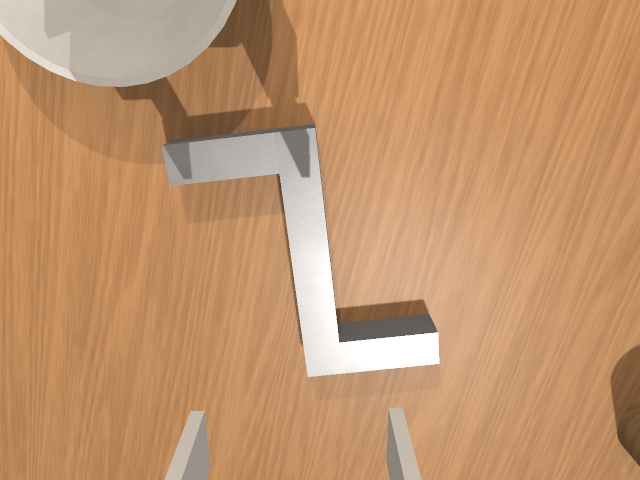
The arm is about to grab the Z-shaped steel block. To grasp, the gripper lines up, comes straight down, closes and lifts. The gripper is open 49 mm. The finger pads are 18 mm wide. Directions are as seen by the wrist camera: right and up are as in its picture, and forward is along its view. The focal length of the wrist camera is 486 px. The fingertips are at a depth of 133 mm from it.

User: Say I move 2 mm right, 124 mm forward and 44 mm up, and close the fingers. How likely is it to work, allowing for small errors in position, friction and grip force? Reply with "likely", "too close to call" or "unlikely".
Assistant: likely
